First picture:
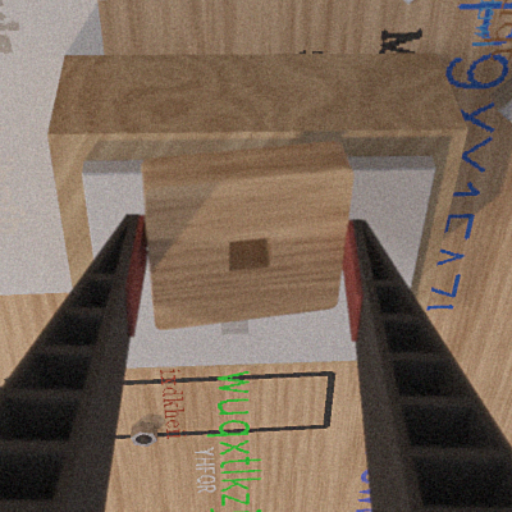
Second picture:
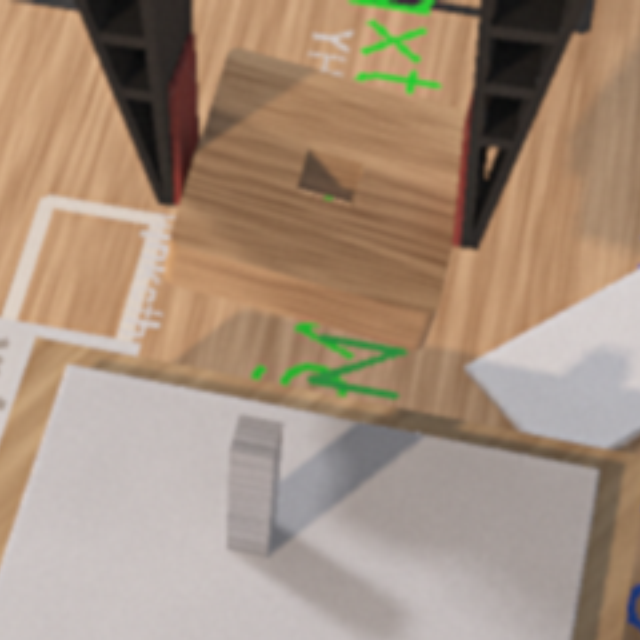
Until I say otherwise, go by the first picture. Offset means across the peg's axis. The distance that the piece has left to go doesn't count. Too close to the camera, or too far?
Too close.

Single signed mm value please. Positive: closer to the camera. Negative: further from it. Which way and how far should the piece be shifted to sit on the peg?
-38.5

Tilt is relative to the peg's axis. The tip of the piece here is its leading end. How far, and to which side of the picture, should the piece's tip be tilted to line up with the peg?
7° to the right

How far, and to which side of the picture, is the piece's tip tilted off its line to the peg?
7° to the left

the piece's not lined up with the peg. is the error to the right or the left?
to the right

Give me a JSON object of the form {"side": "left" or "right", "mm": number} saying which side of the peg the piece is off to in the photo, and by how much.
{"side": "right", "mm": 2.9}

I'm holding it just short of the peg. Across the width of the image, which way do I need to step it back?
To the left.
